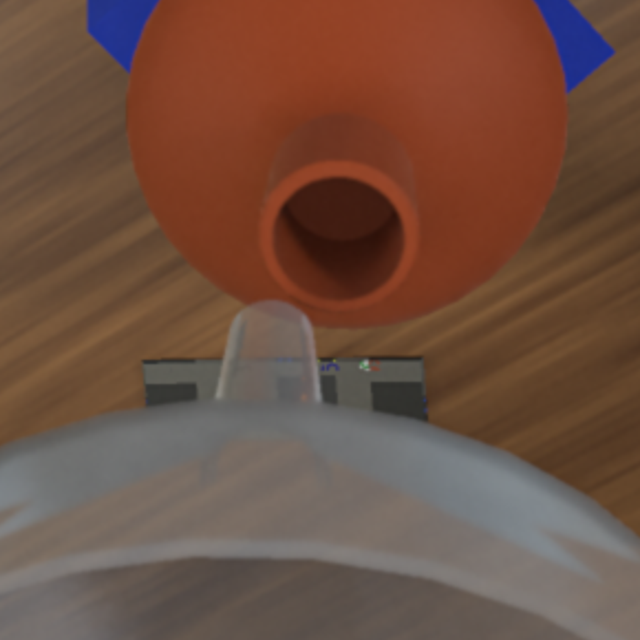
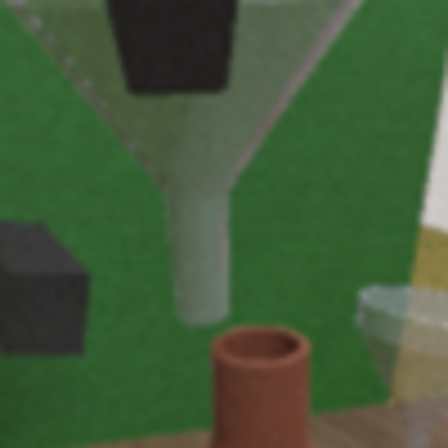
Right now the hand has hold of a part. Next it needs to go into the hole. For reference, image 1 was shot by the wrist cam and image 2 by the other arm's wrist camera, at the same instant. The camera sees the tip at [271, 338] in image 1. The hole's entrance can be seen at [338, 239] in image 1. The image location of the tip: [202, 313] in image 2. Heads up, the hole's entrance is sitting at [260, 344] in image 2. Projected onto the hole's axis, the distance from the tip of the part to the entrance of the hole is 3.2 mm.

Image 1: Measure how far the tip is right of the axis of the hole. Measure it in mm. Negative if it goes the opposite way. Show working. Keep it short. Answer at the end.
Tip at [271, 338], hole at [338, 239]
Gap along the axis ≈ 3.2 mm
Pushed straight in, it lands at [273, 324]
Its miss has a component of 54.8 px left
Scale that way ≈ 9.73 px/mm
Offset = 54.8 / 9.73 = 5.6 mm
Answer: -5.6
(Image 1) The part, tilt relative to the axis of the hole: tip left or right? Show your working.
Tip at [271, 338]
30 mm back along its center line: [263, 535]
If it were straight, that would be at [240, 525]
The difference has a component of 24.0 px right
At about 13.11 px/mm, that's 24.0 / 13.11 = 1.8 mm
Its tail end leans asin(1.8 / 30) = 3° that way, so its tip points left
Answer: Left
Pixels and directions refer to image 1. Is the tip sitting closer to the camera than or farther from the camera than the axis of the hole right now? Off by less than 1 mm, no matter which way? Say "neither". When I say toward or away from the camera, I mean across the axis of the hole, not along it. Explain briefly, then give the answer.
Image 1: tip at [271, 338], hole at [338, 239]
Image 2: tip at [202, 313], hole at [260, 344]
Let g be the gap along the axis, d the offset away from image 1's camera, and s the offset to the right in image 1
s ≈ -5.6 mm
In image 1 it looks 10.3 mm out along the axis: 0.39 g + 0.92 d + 0.06 s = 10.3
In image 2 it looks 5.3 mm out along the axis: 0.91 g + 0.02 d - 0.41 s = 5.3
Solving: g = 3.1 mm, d = 10.3 mm
Answer: Farther
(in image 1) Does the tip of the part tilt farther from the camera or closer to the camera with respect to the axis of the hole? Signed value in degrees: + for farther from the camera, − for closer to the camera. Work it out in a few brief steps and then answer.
Tip at [271, 338]
30 mm back along its center line: [263, 535]
If it were straight, that would be at [240, 525]
The difference has a component of 7.6 px farther from the camera
At about 11.49 px/mm, that's 7.6 / 11.49 = 0.7 mm
Its tail end leans asin(0.7 / 30) = 1° that way, so its tip points closer to the camera
Answer: -1
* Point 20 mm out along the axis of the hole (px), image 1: [333, 331]
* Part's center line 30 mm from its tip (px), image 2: [194, 147]
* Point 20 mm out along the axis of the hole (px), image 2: [260, 231]
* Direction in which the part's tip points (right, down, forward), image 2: [0.00, 0.86, 0.51]
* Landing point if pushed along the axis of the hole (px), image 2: [203, 330]
